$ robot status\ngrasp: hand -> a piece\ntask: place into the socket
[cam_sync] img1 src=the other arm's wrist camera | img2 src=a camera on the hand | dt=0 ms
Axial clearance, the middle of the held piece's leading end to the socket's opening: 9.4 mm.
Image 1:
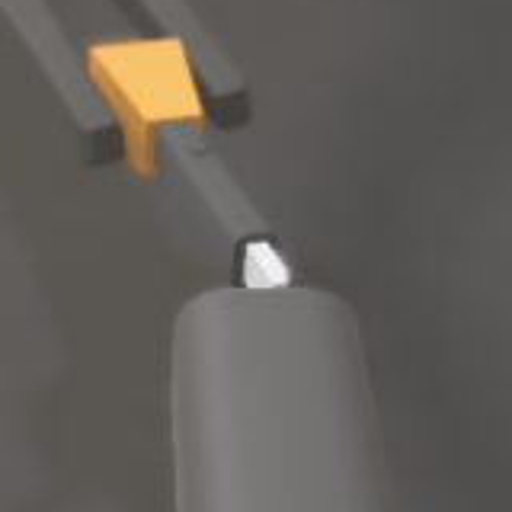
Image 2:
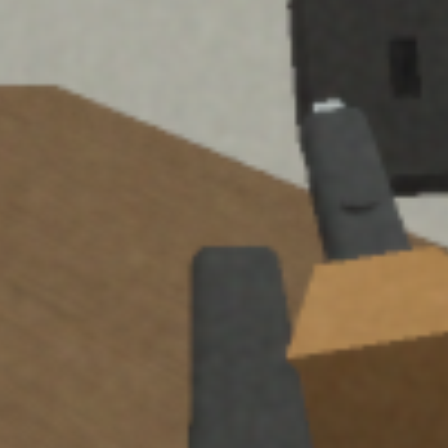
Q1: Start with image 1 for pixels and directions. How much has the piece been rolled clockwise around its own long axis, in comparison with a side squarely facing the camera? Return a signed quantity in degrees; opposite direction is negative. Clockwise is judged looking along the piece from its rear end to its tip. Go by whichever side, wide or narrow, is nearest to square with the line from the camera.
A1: -32
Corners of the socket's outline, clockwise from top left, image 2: (386, 39), (416, 37), (422, 99), (392, 100)

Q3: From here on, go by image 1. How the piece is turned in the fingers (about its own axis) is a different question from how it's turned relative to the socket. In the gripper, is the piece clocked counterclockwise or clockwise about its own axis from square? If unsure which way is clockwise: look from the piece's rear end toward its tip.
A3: Counterclockwise

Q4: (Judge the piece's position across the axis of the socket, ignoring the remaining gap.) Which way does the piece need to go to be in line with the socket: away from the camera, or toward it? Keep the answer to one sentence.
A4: It needs to go toward the camera.

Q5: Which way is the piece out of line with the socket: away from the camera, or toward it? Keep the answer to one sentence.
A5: It is out of line away from the camera.
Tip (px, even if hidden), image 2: (329, 125)
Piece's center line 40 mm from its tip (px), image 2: (397, 364)
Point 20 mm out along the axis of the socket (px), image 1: (228, 203)
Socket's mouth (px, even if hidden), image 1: (243, 348)
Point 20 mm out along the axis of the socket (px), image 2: (359, 95)
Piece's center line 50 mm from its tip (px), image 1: (137, 92)

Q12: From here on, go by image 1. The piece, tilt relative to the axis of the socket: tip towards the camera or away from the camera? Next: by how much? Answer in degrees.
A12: Towards, 11°

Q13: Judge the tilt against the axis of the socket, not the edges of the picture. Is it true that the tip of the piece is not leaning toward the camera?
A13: No
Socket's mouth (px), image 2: (404, 69)
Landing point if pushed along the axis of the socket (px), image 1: (289, 369)
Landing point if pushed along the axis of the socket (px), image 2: (352, 111)
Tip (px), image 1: (279, 296)
